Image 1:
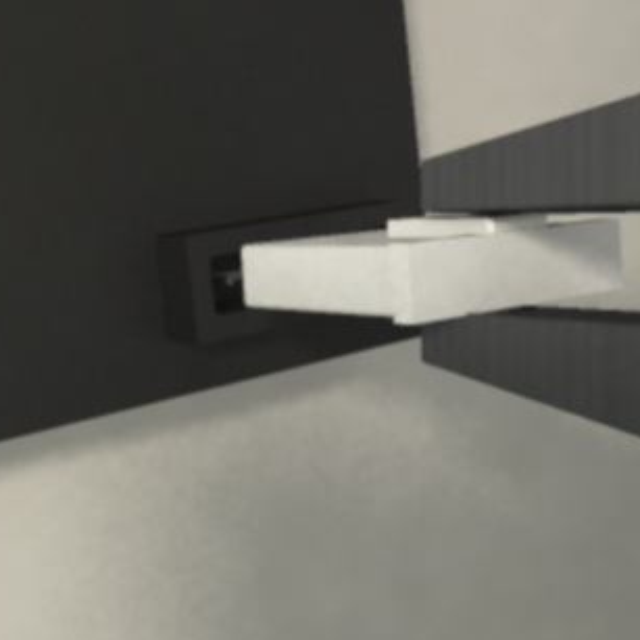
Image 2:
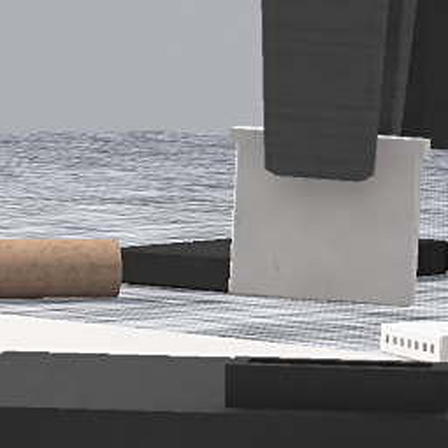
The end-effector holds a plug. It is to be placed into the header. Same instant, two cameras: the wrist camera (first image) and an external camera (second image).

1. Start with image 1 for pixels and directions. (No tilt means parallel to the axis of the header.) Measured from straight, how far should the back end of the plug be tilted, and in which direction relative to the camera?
2.2°, toward the camera

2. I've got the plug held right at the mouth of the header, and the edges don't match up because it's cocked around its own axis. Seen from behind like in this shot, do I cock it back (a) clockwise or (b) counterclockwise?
b

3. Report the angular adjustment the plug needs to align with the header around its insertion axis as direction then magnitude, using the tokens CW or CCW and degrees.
CCW 3.2

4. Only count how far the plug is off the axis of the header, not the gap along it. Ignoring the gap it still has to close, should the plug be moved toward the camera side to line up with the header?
No

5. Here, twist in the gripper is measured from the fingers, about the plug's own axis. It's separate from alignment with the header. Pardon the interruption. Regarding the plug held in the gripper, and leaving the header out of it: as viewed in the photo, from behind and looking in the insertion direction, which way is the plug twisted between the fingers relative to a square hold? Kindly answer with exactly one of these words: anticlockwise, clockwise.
anticlockwise

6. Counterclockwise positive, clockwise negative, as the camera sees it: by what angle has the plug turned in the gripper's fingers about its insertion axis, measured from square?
5.0°

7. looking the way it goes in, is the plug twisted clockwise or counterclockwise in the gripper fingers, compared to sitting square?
counterclockwise
